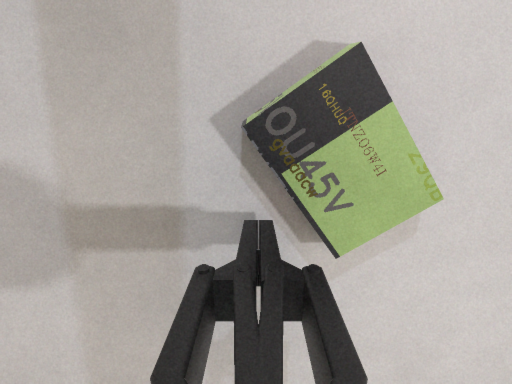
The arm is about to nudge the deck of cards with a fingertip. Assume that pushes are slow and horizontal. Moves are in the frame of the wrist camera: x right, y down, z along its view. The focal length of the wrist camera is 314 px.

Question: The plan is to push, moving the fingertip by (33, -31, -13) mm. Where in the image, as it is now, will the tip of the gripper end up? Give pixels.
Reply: (326, 177)

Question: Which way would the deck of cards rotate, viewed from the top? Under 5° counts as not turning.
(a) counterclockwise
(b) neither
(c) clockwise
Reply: b

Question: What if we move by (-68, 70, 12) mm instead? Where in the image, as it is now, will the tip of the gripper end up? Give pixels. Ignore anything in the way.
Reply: (138, 357)

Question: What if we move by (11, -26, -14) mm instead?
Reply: (281, 187)
